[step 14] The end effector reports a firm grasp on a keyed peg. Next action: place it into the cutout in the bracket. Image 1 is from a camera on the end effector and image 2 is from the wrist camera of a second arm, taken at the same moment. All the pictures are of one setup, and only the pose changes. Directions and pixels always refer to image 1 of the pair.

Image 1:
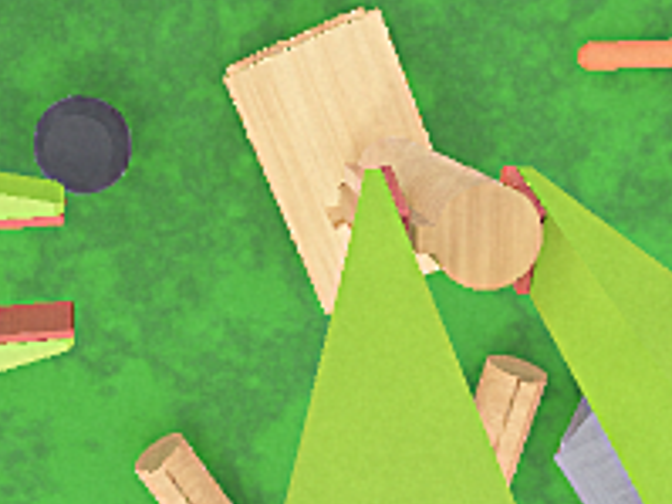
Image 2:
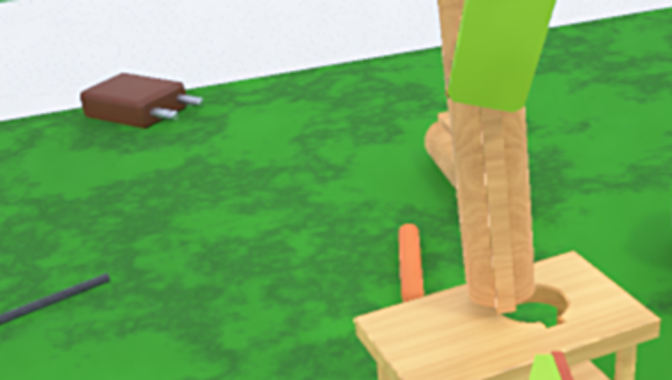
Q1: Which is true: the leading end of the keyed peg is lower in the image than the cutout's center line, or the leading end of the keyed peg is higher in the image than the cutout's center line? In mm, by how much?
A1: 8.0 mm higher
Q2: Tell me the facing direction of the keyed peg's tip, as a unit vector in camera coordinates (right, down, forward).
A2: [-0.01, -0.21, 0.98]

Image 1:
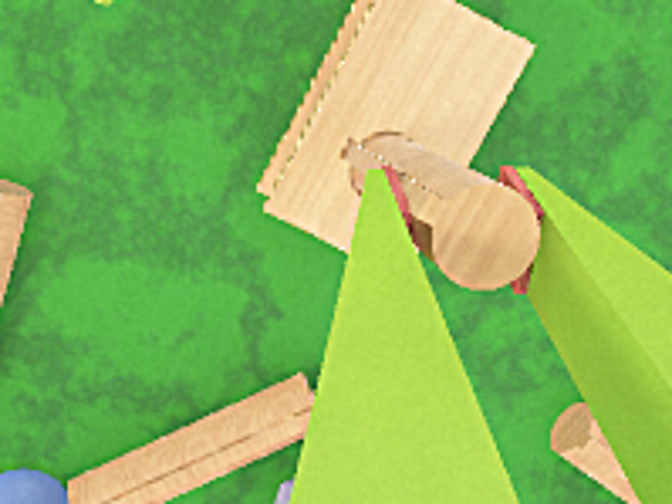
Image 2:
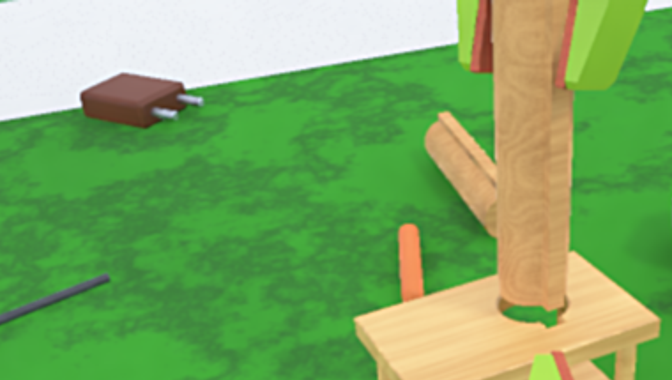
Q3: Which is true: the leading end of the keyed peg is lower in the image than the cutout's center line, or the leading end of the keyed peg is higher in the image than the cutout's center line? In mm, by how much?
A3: 0.0 mm
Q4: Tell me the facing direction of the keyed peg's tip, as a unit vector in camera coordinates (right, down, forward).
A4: [-0.01, -0.21, 0.98]

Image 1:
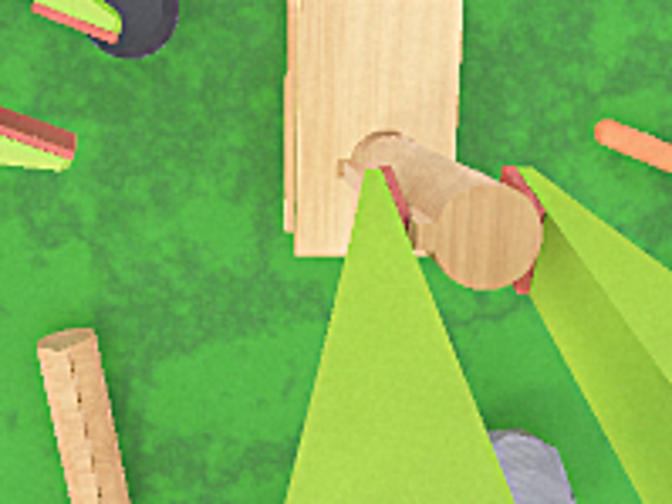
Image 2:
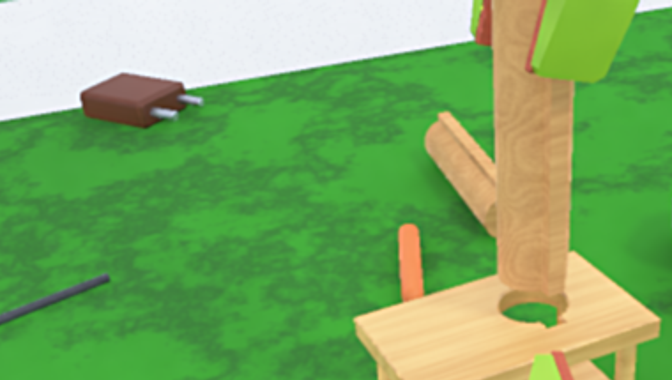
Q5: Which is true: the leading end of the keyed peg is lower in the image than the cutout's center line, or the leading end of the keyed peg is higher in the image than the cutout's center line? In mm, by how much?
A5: 0.0 mm
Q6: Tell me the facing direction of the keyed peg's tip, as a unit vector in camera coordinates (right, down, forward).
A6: [-0.01, -0.21, 0.98]
